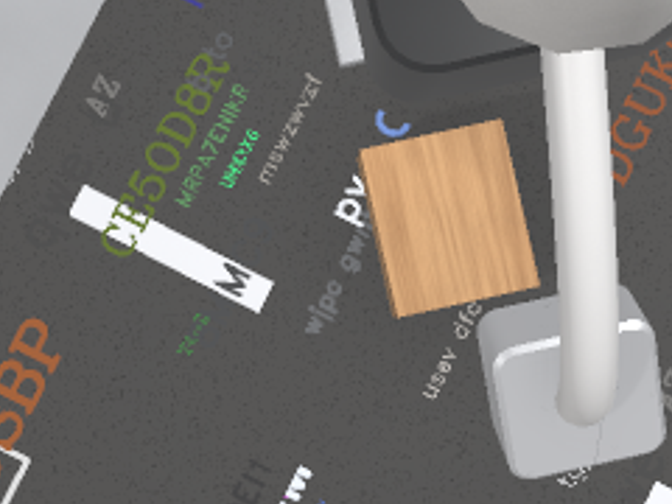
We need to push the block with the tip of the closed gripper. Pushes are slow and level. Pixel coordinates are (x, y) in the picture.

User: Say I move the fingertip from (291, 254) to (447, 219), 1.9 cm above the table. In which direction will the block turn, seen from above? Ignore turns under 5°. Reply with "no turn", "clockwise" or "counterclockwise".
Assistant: no turn
